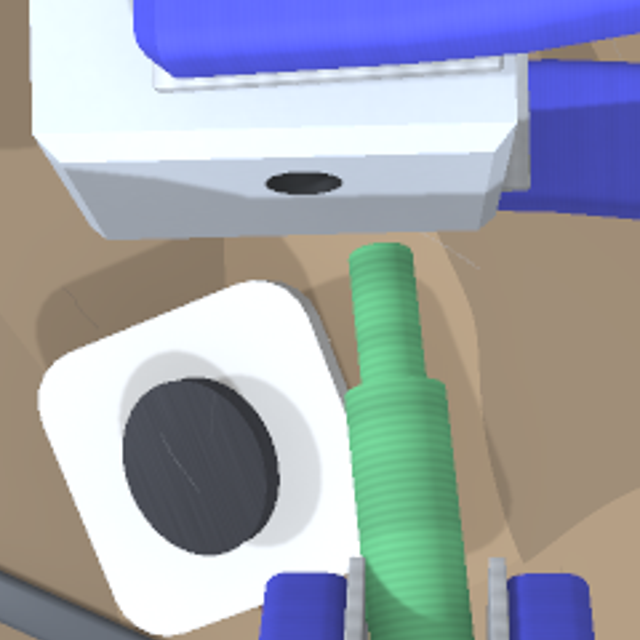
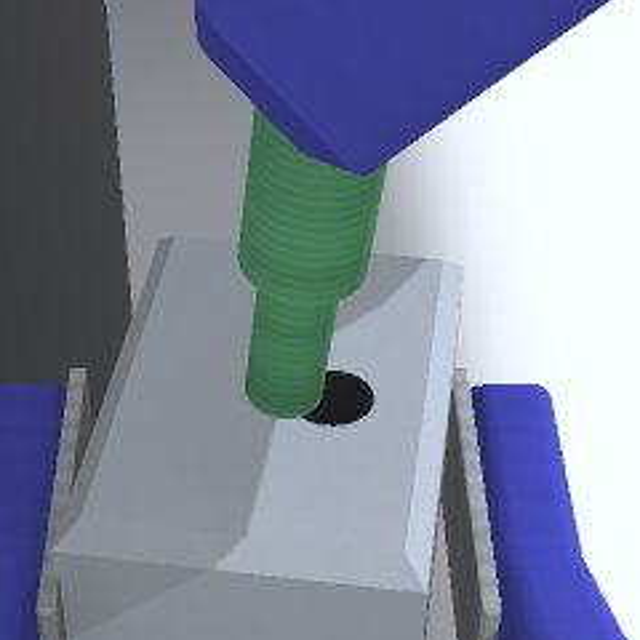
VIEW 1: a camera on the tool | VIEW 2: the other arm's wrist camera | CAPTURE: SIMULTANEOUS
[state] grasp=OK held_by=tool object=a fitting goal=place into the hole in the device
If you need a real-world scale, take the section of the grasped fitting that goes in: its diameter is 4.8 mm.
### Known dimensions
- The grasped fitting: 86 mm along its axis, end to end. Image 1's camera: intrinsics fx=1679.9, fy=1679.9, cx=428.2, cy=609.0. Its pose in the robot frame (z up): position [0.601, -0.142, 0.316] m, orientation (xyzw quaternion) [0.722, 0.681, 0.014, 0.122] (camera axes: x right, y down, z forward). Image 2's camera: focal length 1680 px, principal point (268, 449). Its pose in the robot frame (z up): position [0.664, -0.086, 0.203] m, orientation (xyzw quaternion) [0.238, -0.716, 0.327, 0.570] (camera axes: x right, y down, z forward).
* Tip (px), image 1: (380, 254)
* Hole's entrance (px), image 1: (303, 183)
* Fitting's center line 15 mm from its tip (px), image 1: (401, 449)
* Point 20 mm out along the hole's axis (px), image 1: (312, 457)
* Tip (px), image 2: (283, 392)
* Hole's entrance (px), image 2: (331, 397)
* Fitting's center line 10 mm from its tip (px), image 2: (301, 270)
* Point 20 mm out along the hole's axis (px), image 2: (339, 134)
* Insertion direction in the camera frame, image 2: [0.00, 0.74, 0.67]
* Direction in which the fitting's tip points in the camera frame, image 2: [-0.10, 0.67, 0.73]
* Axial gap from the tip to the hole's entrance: 4.7 mm
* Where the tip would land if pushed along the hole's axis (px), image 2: (282, 448)
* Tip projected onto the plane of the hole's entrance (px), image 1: (378, 191)
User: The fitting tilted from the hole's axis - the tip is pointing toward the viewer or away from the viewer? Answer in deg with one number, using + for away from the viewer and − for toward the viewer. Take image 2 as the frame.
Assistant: 4.8
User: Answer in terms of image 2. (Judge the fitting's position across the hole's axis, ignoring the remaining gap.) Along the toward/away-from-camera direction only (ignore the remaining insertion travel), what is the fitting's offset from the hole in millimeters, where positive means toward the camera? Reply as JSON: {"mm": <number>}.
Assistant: {"mm": 5.0}
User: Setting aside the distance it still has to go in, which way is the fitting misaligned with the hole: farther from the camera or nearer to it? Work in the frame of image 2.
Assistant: Nearer
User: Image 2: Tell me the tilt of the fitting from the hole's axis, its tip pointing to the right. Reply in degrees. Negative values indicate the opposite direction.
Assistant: -6.0
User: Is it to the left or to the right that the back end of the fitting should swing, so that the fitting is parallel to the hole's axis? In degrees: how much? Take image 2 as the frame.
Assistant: 6.0° left
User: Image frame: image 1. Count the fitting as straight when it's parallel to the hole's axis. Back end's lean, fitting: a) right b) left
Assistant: a
